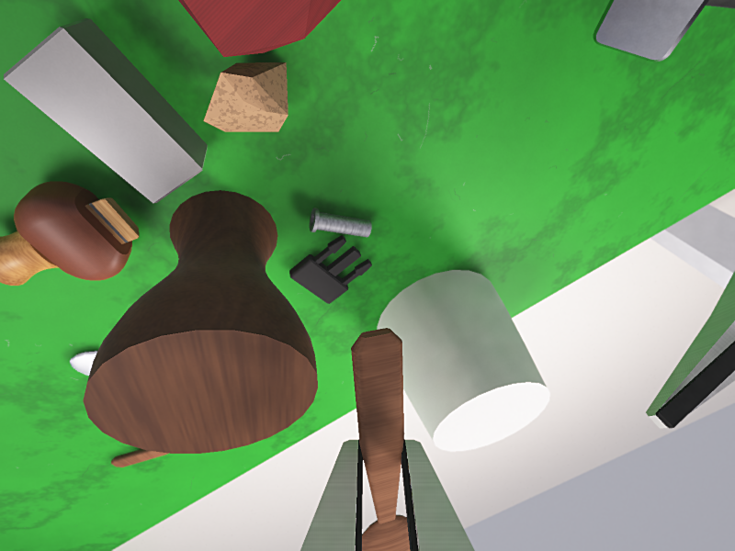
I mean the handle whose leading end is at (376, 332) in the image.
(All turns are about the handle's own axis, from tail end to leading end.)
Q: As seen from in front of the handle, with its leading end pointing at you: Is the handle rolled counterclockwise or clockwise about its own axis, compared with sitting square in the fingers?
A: counterclockwise

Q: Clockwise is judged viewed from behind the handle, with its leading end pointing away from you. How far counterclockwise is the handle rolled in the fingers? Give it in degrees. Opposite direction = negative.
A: -15

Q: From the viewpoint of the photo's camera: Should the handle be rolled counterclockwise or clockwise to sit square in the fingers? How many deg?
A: 15 deg clockwise
